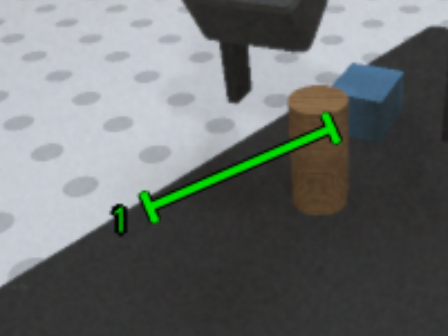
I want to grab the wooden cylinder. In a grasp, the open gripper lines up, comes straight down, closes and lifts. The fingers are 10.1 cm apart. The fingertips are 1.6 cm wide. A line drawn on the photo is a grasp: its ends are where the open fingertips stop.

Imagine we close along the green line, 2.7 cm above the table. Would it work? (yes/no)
no
